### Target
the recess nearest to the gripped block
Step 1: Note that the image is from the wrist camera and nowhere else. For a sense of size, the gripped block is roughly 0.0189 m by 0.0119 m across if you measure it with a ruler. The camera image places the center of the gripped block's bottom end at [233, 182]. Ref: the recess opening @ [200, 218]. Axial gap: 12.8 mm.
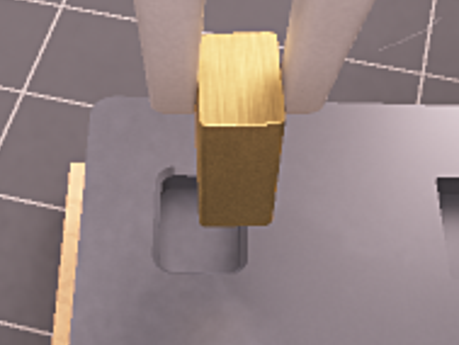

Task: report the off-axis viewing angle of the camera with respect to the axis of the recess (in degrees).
37°
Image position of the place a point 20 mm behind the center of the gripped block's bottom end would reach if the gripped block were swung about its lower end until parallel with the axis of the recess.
[246, 91]
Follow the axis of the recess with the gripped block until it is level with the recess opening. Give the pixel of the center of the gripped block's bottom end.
[226, 228]
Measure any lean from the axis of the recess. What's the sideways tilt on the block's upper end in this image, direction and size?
Left, 3°
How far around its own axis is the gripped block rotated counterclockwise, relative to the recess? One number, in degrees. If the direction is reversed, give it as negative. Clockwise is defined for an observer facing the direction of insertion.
2
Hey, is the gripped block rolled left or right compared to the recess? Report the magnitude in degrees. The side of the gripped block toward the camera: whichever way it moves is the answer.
right, 2°
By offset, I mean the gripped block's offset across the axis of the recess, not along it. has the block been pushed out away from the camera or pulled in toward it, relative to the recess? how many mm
pulled in toward the camera, 2 mm
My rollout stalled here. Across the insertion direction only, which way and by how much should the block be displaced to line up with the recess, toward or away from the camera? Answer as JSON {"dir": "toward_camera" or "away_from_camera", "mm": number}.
{"dir": "away_from_camera", "mm": 2}
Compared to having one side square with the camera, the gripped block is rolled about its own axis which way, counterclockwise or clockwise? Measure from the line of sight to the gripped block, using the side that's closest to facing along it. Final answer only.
counterclockwise
